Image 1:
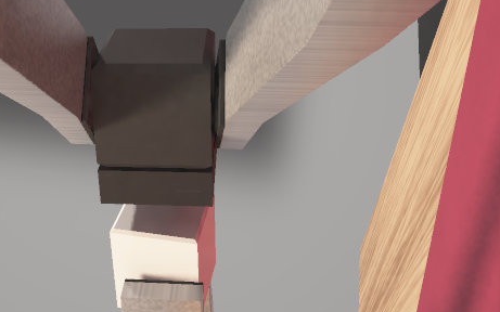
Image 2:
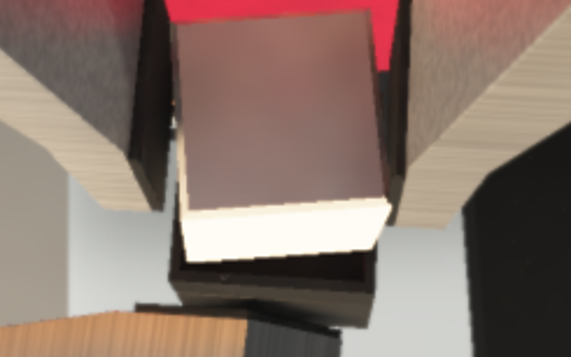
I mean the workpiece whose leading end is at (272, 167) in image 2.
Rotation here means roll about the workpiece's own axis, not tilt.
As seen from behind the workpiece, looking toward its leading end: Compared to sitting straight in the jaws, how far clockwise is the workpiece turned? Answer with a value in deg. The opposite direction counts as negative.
-8
